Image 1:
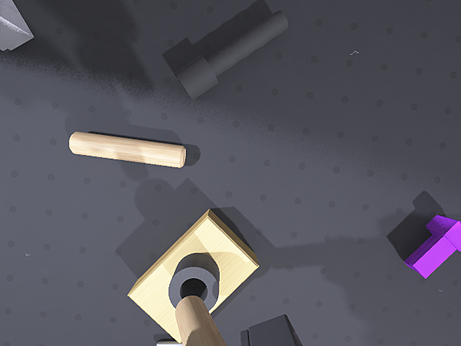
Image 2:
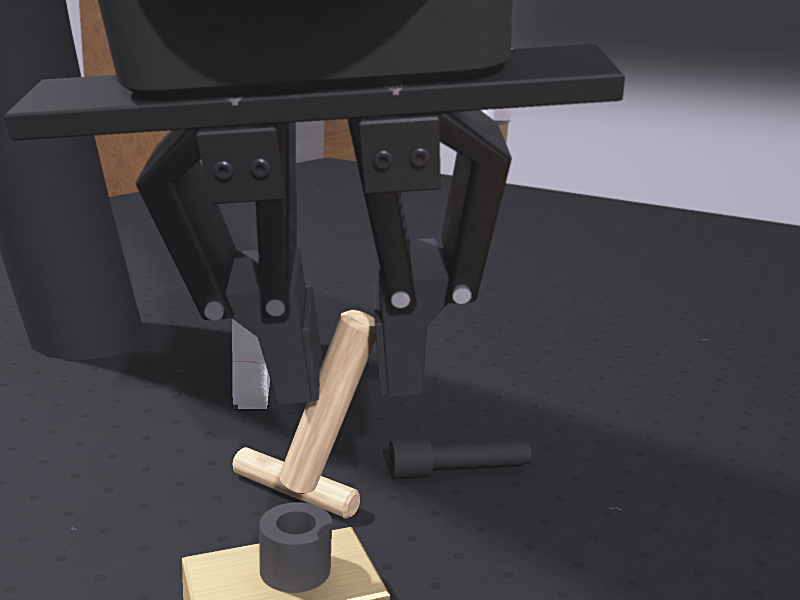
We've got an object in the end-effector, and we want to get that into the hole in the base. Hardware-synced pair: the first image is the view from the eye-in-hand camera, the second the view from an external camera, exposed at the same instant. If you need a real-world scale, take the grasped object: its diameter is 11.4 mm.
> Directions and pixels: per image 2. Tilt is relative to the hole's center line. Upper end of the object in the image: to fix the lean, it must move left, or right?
left
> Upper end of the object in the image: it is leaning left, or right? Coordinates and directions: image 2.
right
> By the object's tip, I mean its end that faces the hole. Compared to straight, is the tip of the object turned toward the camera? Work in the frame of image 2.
No
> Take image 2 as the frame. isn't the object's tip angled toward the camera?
no
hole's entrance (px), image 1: x=193, y=291
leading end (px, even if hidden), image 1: x=189, y=309
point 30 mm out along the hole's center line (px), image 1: x=183, y=339
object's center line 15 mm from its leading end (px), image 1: x=197, y=330
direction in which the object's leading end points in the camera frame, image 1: [-0.32, 0.03, 0.95]
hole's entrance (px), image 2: x=296, y=522
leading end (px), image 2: x=296, y=484
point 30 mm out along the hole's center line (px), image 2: x=297, y=433
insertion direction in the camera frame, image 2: [-0.06, 0.95, 0.32]
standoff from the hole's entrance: 13.2 mm
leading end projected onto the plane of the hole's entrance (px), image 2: x=295, y=522
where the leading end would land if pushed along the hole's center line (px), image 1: x=193, y=291
